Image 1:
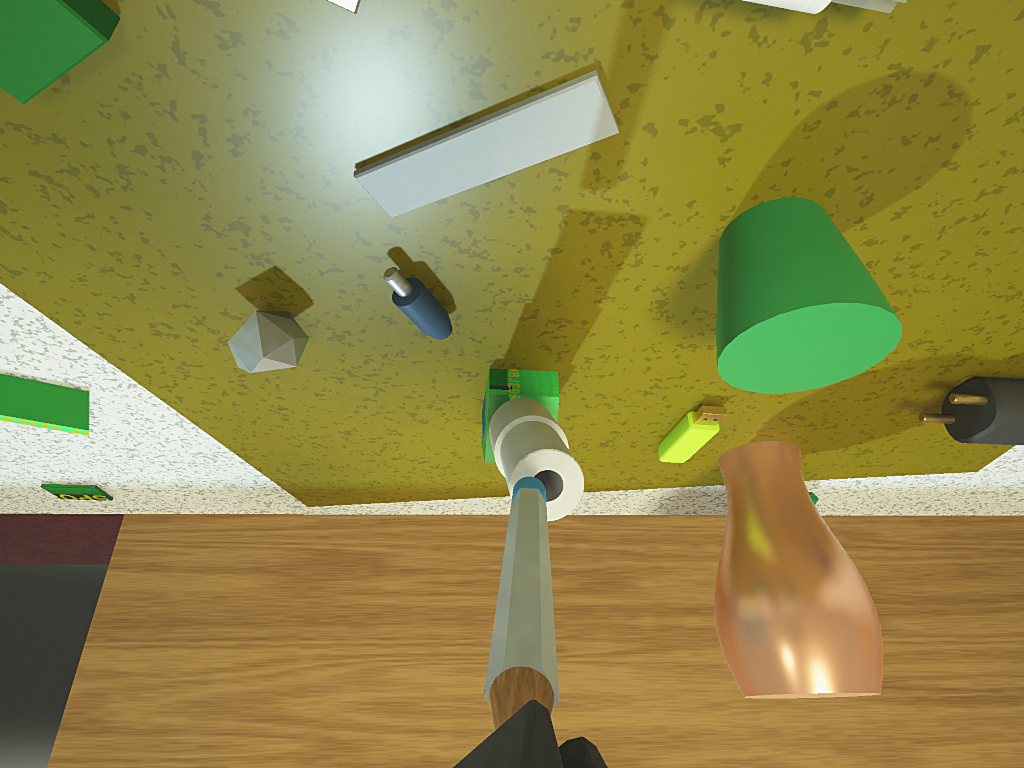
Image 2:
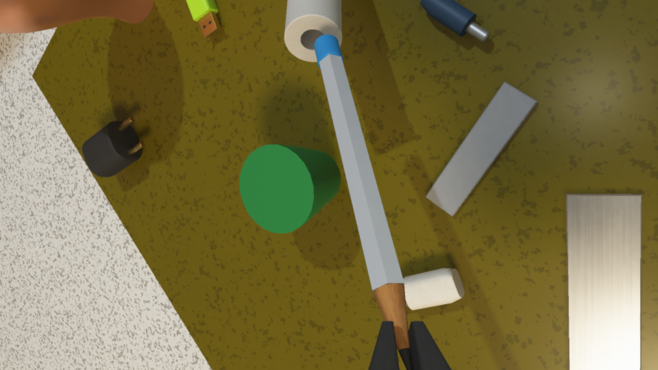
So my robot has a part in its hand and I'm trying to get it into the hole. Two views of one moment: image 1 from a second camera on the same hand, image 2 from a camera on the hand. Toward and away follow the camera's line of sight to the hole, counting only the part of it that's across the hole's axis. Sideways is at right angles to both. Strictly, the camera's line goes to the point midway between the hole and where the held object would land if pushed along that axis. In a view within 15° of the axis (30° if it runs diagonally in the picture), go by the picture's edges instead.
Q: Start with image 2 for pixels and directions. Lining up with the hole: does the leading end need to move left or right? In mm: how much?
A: Left, 5.2 mm

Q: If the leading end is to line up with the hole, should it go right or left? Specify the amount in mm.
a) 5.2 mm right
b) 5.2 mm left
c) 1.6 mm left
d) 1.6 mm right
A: b

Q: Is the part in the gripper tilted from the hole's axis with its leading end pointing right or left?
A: Left

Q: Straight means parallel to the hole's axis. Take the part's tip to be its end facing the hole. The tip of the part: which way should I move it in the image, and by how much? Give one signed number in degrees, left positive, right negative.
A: -10°

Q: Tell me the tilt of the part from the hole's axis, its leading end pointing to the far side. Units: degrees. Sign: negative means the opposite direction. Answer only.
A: 1
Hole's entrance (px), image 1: (547, 485)
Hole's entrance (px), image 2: (313, 40)
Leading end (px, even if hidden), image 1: (529, 491)
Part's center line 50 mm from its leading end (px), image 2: (349, 136)

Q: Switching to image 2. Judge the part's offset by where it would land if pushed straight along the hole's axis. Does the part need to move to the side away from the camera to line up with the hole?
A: Yes

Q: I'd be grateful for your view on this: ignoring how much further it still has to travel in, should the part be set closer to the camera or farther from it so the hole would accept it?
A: farther
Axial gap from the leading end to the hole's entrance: 7.0 mm
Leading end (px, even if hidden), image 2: (325, 43)
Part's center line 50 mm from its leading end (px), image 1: (527, 549)
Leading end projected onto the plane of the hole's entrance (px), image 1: (526, 484)
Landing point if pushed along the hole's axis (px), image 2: (326, 32)

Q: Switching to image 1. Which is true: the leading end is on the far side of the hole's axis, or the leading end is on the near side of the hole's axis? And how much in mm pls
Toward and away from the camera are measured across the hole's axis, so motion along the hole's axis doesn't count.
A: Near side, 3.2 mm

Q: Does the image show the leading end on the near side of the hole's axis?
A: Yes
